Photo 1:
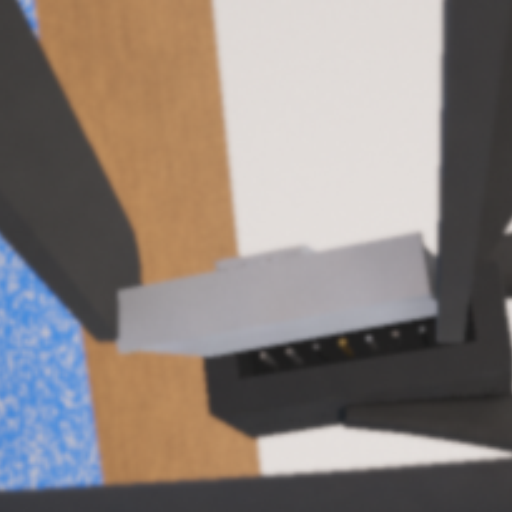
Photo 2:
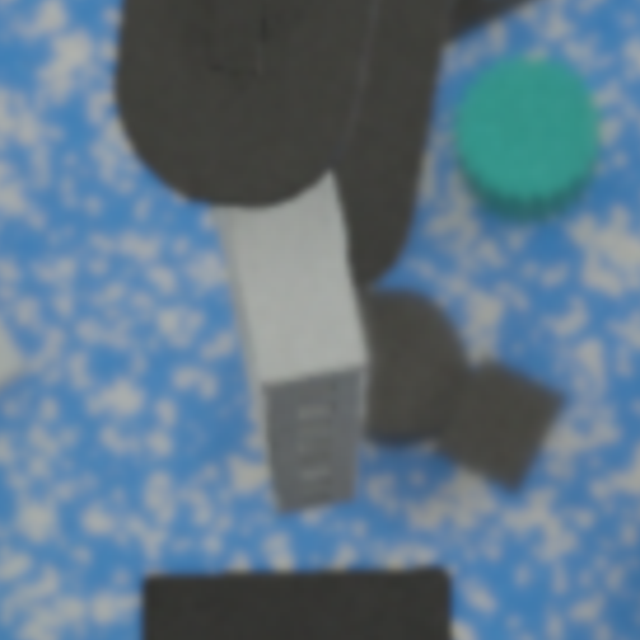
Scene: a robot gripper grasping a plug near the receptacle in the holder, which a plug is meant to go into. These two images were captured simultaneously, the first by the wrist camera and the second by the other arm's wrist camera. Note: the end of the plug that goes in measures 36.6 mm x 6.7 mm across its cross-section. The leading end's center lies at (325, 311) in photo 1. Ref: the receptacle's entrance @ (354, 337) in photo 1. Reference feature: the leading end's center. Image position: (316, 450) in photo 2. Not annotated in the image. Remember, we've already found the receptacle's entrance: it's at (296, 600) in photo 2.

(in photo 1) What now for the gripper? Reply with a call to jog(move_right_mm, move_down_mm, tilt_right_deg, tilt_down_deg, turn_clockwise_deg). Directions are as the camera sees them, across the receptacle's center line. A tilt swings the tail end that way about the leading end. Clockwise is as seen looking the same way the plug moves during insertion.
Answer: jog(2.6, 1.3, 5, -11, 0)

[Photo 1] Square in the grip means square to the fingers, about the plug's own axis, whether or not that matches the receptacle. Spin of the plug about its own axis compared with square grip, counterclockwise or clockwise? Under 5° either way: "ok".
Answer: Counterclockwise

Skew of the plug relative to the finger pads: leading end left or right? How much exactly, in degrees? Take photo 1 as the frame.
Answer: 9° right
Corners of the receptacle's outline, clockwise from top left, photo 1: (233, 334), (469, 296), (476, 341), (238, 379)
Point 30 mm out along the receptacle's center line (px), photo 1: (318, 278)
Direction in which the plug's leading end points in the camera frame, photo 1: [0.16, -0.03, 0.99]
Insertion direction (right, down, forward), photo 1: [0.08, 0.16, 0.98]
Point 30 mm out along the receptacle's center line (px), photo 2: (286, 174)
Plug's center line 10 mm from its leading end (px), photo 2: (288, 318)
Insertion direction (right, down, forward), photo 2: [0.03, 0.98, -0.18]
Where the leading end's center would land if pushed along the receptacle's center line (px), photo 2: (319, 602)
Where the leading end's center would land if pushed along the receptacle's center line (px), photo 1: (337, 330)
